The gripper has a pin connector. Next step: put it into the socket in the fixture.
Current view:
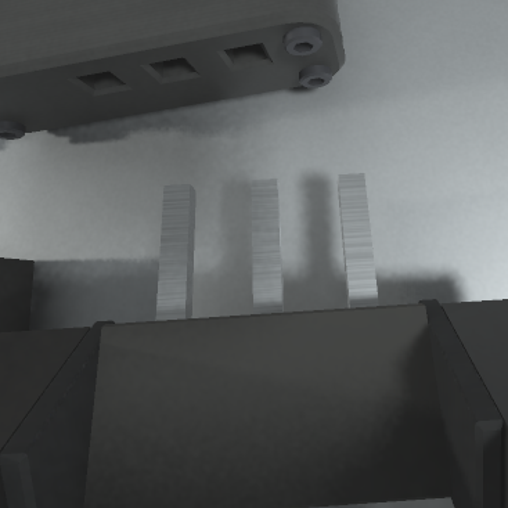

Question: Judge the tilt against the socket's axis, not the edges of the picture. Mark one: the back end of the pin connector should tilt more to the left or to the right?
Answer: right

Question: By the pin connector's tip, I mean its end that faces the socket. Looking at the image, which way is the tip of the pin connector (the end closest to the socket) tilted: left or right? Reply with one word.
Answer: right

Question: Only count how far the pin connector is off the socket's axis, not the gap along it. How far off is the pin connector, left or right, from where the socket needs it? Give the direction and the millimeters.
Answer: 13 mm right

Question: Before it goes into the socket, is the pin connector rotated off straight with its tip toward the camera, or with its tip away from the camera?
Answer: It's rotated with its tip away from the camera.

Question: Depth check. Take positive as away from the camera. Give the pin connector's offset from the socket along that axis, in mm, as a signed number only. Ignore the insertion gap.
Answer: -3
